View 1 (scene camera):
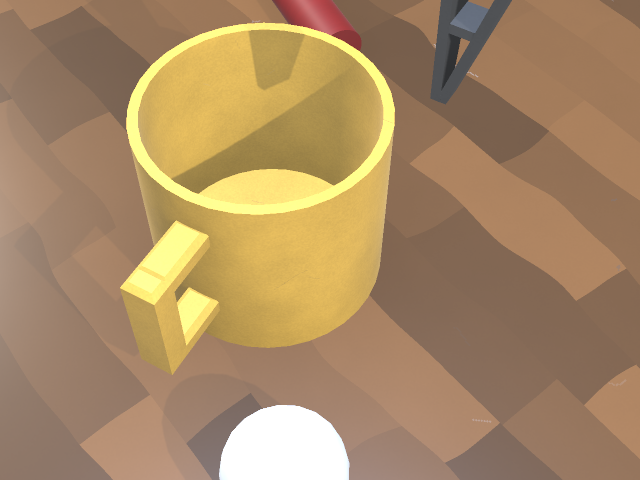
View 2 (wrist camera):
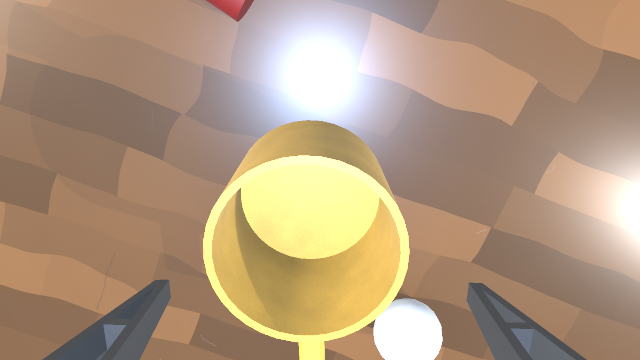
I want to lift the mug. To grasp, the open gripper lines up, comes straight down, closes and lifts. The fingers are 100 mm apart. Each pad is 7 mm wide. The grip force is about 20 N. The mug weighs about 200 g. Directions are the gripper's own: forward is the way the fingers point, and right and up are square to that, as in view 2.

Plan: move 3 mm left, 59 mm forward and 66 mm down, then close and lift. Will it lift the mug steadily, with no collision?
Yes.

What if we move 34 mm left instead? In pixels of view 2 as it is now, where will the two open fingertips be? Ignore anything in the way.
(69, 287) and (367, 290)

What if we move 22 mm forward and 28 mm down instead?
(193, 322) and (443, 324)
